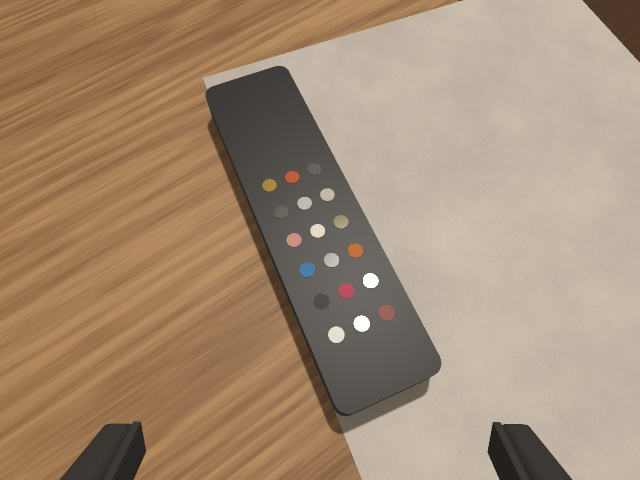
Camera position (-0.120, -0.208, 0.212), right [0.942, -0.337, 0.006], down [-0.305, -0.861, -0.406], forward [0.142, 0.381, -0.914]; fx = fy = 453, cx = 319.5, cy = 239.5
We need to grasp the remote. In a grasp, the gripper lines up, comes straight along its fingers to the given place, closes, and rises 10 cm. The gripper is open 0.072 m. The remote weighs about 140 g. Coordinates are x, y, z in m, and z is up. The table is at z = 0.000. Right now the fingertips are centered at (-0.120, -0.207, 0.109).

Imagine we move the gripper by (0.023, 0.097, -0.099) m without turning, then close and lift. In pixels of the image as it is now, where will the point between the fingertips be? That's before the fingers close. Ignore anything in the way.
(296, 220)

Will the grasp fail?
Yes

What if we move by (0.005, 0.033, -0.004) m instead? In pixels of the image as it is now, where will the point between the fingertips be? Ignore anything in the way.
(291, 292)
